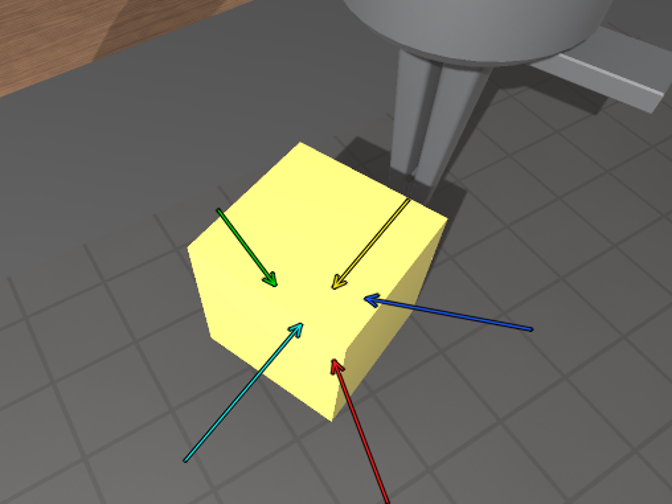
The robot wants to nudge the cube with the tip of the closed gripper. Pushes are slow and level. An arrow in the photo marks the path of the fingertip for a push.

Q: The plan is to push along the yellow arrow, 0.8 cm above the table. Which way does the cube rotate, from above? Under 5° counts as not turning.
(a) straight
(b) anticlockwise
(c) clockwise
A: a
